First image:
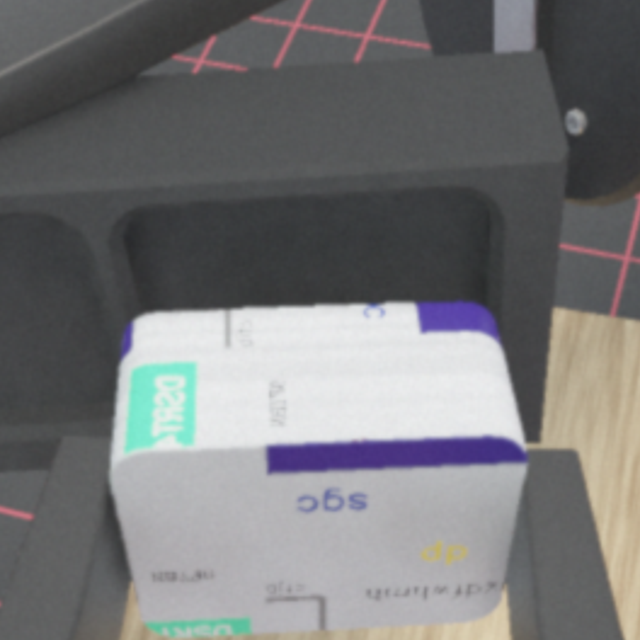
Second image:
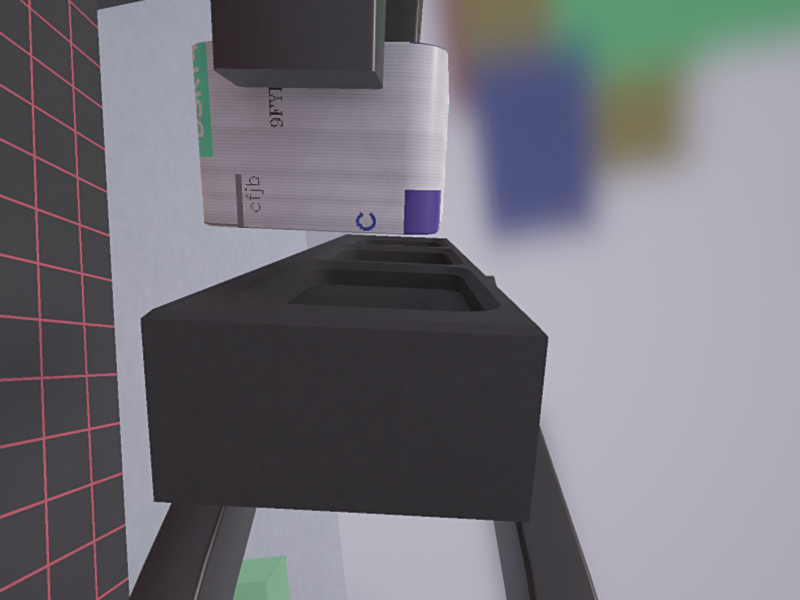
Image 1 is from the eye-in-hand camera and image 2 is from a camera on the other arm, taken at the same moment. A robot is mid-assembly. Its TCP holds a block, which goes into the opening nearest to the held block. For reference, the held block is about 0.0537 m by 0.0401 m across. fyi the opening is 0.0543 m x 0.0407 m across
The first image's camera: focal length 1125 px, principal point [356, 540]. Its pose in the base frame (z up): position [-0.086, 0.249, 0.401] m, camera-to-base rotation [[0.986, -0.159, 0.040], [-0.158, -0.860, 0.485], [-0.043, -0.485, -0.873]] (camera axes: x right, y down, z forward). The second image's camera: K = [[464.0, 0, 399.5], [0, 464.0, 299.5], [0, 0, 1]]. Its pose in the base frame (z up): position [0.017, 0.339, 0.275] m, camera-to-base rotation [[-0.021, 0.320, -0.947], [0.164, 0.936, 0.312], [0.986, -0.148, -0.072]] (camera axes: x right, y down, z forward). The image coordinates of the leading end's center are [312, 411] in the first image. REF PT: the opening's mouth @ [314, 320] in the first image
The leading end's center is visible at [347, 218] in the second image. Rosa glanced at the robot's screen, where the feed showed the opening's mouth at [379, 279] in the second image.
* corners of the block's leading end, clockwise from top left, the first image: [117, 312], [499, 299], [473, 492], [153, 506]
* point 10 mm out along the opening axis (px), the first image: [314, 362]
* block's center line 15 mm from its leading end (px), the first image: [317, 481]
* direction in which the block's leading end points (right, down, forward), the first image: [-0.07, -0.76, 0.65]
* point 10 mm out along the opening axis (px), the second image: [380, 232]
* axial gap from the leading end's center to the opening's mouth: 0.0127 m
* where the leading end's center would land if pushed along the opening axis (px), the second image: [346, 277]
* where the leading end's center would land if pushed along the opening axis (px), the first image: [313, 357]

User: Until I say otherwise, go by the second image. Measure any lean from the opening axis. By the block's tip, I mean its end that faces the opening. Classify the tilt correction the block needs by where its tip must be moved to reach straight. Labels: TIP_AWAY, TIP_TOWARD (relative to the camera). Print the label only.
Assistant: TIP_TOWARD

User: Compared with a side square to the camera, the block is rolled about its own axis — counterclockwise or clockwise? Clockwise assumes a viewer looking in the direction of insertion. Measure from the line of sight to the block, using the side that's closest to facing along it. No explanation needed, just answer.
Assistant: clockwise

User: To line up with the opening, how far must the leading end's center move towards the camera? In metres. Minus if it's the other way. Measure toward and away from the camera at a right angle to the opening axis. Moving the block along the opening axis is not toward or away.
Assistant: 0.0016

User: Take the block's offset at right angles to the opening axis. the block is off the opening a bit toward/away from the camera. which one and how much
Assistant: away, 1.6 mm

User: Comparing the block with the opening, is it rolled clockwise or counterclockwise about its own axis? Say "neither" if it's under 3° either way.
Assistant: clockwise

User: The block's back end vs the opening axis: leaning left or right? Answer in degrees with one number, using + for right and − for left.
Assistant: -0.6

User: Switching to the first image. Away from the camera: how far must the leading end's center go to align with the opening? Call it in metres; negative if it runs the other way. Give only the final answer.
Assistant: -0.0074

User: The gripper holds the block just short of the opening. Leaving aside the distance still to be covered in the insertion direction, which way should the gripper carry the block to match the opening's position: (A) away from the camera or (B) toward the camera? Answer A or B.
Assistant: B
